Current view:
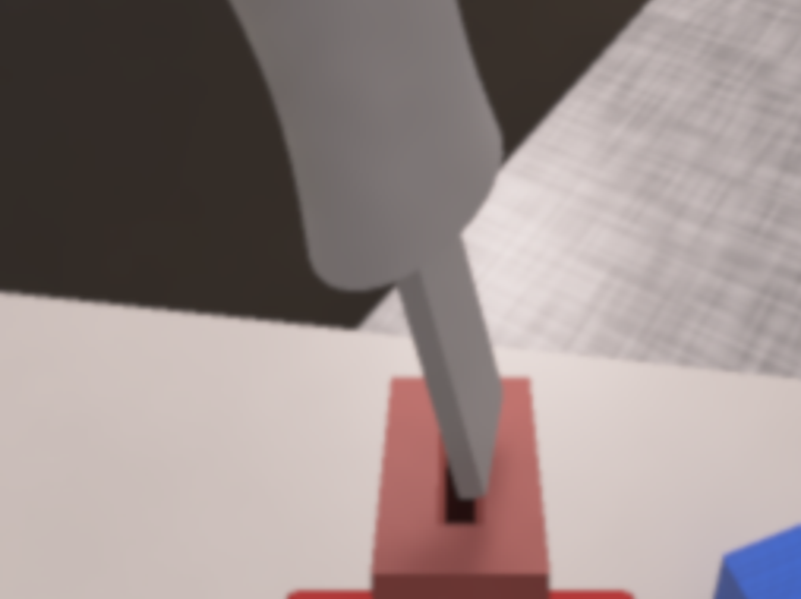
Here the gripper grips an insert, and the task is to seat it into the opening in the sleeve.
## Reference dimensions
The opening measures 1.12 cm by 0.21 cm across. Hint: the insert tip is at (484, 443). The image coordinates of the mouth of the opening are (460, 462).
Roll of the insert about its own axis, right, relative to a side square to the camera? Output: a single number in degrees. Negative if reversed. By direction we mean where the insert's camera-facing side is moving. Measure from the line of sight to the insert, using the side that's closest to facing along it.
-18

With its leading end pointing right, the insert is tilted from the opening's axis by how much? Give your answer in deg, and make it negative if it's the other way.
13

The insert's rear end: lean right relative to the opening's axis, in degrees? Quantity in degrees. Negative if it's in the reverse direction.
-13

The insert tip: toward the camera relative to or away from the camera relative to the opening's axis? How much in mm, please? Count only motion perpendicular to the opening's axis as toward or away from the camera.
toward, 1 mm

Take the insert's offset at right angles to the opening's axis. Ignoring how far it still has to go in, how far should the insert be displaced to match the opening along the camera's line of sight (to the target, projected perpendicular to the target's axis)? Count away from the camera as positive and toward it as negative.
+1 mm

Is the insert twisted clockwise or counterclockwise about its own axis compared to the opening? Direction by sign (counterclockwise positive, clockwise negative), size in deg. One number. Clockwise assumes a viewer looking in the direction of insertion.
-9
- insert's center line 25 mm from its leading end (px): (391, 116)
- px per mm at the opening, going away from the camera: 9.6
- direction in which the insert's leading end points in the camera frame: [0.23, 0.91, 0.35]
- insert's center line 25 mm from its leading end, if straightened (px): (487, 106)
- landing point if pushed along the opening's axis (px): (483, 474)
